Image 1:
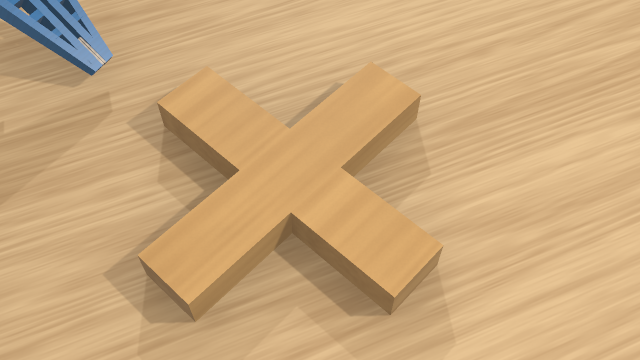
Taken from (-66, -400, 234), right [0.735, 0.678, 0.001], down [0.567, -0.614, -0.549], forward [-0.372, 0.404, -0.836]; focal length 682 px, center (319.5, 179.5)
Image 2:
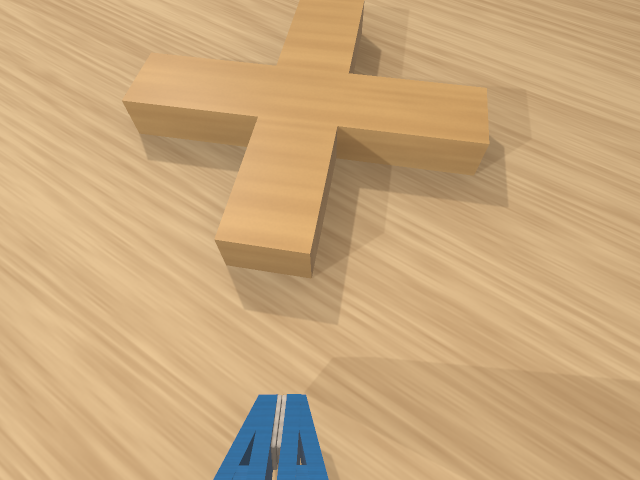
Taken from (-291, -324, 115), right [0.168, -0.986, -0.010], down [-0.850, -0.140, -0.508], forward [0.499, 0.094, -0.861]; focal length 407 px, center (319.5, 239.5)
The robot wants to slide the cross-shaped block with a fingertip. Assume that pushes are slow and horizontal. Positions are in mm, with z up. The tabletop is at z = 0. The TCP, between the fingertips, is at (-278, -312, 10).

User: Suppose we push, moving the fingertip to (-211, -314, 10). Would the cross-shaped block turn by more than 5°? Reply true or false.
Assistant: true

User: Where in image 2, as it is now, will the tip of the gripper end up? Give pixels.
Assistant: (334, 190)

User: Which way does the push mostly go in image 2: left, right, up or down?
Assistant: up

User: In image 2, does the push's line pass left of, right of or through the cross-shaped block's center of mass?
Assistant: Right of it
